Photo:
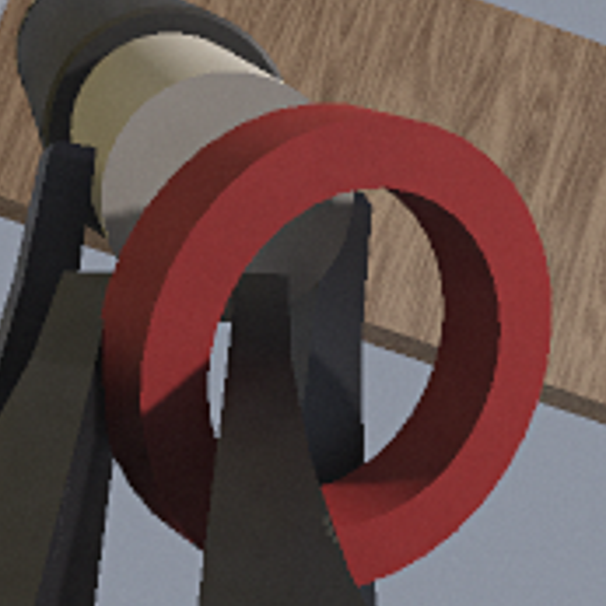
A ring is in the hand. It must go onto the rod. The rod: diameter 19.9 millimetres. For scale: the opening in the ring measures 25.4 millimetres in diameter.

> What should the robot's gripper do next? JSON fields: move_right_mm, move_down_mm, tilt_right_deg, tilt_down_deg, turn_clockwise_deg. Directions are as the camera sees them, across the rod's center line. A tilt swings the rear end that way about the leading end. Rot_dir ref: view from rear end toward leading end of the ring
{"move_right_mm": -5.0, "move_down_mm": -9.7, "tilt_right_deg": -20, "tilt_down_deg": -2, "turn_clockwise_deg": 0}
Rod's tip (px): (229, 198)
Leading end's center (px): (308, 334)
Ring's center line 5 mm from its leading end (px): (343, 351)
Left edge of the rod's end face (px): (101, 203)
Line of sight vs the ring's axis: 35 degrees
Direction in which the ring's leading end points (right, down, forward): [-0.55, -0.21, 0.81]
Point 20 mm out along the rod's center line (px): (273, 249)

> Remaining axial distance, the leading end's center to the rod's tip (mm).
Hard to tell from nearly end-on: probably 2 to 16 mm. A side view would settle it.
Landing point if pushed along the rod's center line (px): (293, 315)
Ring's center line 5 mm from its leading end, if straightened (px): (321, 351)
